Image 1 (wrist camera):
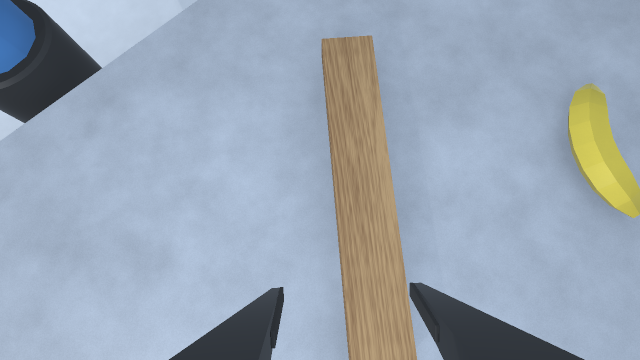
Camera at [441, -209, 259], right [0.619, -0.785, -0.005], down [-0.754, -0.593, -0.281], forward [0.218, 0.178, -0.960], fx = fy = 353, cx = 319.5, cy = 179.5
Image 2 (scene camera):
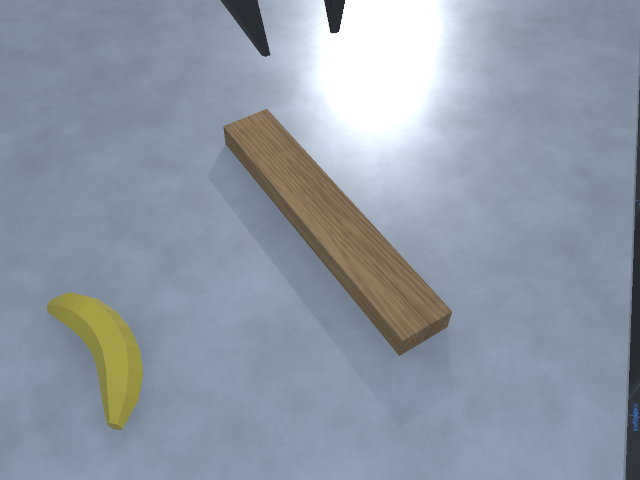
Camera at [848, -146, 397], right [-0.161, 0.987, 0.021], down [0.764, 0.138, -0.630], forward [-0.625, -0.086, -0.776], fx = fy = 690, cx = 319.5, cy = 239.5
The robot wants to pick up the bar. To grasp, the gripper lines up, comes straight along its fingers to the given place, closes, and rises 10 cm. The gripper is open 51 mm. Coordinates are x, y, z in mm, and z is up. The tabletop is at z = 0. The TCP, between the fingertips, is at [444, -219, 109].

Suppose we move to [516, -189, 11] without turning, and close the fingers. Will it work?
Yes.

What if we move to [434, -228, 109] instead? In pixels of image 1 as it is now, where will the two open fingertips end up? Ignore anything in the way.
[283, 331] and [413, 326]

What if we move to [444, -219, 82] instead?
[289, 292] and [396, 288]
